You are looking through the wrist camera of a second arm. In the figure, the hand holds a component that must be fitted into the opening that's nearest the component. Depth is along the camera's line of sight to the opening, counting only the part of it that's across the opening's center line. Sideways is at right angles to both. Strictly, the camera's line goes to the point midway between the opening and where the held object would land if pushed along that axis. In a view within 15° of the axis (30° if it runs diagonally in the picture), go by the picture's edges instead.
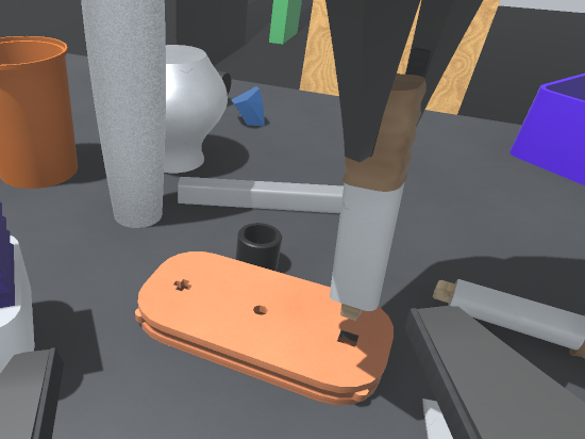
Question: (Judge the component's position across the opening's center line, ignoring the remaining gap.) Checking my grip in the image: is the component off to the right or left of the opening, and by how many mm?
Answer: Left, 1.4 mm
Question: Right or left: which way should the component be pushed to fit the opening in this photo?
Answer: It should be pushed to the right.
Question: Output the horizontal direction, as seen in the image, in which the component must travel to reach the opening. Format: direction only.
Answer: right
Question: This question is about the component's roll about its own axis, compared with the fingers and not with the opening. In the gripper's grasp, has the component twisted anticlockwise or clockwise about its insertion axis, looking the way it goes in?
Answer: Anticlockwise
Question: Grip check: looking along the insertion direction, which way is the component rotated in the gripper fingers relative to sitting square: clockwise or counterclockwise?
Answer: Counterclockwise
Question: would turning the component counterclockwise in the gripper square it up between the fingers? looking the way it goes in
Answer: no
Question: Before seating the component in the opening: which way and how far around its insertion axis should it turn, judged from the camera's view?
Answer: counterclockwise 8.9°
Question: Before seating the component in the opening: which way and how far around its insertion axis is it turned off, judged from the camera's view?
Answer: clockwise 8.9°
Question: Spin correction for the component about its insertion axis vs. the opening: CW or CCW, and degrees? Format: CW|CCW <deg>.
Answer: CCW 8.9
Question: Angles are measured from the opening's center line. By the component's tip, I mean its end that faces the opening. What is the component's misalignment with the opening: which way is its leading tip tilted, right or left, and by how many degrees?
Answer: Right, 5.8 degrees
